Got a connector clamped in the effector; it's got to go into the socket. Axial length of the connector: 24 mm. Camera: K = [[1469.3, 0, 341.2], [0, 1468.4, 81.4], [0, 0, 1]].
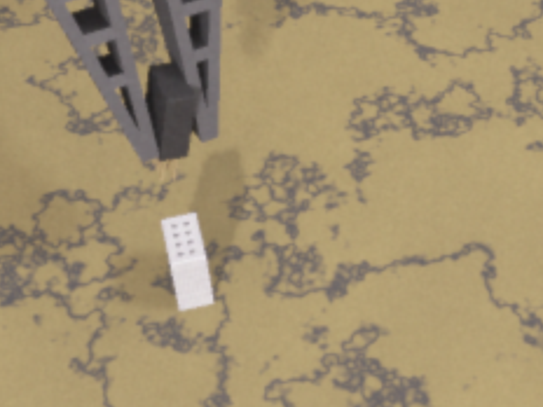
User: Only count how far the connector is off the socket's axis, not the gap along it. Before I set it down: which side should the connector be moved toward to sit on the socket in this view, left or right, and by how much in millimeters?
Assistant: Right, 2 millimeters

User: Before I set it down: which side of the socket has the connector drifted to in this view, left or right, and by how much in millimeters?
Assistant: Left, 2 millimeters

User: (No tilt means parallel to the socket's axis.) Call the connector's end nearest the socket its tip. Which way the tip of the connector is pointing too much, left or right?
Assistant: It points too much to the left.

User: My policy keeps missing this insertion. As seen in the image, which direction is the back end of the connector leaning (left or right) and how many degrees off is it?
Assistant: Right, 13 degrees

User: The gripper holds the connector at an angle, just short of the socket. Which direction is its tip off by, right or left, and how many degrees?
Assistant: Left, 13 degrees

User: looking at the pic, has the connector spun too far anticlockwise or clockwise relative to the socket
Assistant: anticlockwise

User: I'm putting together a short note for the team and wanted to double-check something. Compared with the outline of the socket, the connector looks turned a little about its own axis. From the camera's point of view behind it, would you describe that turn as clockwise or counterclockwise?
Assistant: Counterclockwise

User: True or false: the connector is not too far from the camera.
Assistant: False

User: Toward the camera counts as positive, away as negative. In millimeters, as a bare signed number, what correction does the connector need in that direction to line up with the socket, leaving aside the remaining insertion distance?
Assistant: 8

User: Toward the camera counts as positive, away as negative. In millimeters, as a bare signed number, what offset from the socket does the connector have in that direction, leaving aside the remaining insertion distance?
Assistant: -8

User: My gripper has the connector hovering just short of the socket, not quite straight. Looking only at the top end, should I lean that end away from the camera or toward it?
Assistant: Toward the camera.

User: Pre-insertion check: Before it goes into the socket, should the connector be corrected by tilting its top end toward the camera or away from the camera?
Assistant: Its top end should be tilted 3° toward the camera.

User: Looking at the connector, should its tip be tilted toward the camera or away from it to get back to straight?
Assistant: away
